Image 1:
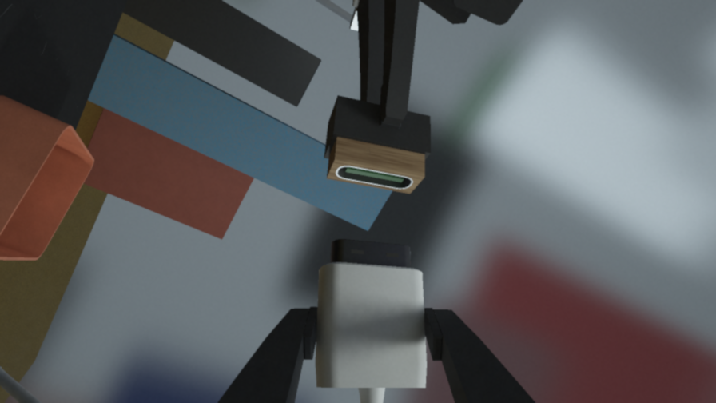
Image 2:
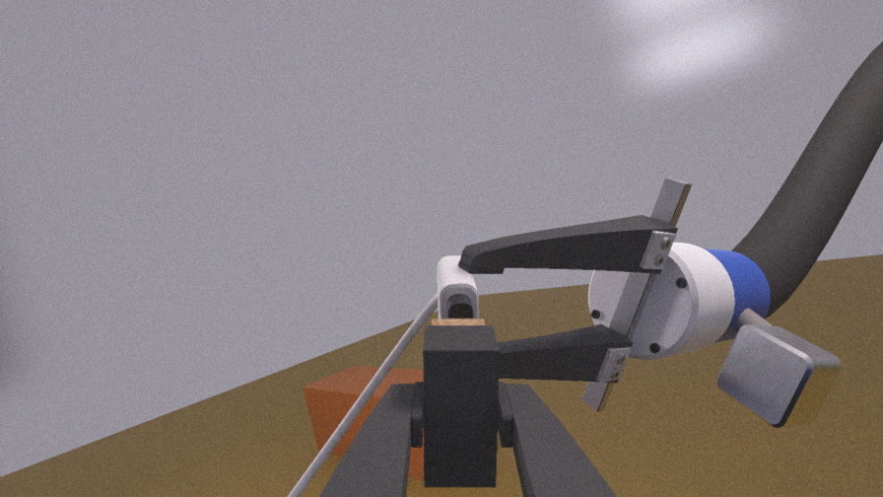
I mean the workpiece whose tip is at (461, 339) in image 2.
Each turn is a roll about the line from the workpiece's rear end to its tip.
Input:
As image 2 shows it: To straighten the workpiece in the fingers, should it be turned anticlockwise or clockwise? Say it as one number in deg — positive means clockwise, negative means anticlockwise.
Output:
+16.7
